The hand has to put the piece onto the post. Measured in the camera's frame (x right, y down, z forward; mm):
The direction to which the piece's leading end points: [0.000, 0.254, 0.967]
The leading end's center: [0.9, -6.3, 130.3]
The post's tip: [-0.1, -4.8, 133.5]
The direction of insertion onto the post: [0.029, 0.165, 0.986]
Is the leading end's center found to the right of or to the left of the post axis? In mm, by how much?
1.1 mm right
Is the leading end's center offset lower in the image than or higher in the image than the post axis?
higher
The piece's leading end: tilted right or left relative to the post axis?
left
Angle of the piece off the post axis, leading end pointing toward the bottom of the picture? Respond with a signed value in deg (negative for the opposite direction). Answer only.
5.2
